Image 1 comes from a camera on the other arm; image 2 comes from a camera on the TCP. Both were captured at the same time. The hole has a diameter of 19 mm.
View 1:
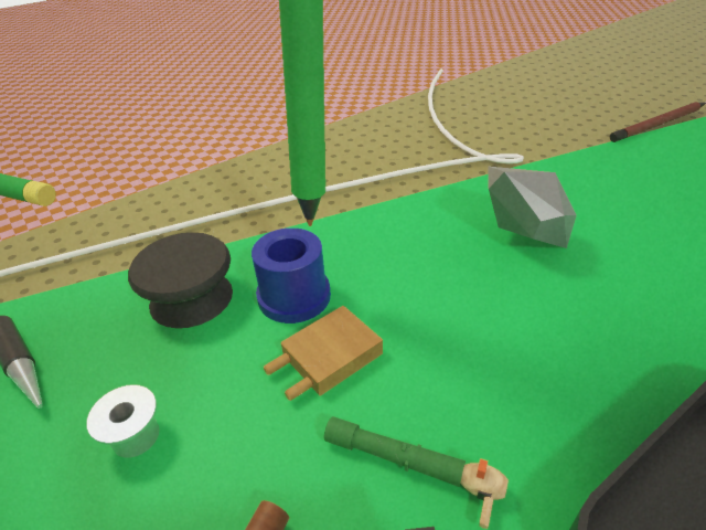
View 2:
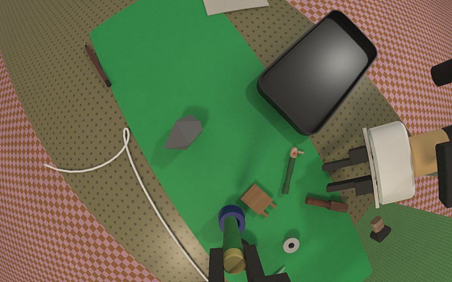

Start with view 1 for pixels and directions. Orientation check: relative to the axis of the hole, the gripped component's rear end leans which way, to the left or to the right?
right
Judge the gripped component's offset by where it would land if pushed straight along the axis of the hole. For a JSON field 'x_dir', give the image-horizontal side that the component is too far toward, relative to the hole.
right
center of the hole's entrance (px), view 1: (286, 248)
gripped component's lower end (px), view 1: (310, 225)
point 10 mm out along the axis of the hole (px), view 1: (284, 231)
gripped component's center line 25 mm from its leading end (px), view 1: (308, 179)
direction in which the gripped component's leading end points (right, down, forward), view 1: [-0.02, 0.77, 0.64]
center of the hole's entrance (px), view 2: (232, 224)
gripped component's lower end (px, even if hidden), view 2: (230, 218)
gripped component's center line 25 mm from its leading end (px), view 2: (230, 223)
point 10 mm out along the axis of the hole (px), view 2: (232, 226)
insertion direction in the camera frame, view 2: [-0.03, 0.06, 1.00]
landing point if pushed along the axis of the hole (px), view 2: (229, 215)
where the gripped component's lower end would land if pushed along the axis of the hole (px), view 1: (312, 245)
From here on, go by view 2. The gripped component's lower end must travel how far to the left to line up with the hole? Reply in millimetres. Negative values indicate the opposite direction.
-1.8
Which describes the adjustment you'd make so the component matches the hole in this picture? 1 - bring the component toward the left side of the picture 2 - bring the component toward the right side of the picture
2
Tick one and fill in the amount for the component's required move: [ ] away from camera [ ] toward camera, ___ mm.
Away from camera, 12.4 mm
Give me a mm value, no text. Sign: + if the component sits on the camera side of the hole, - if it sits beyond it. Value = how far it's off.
12.4
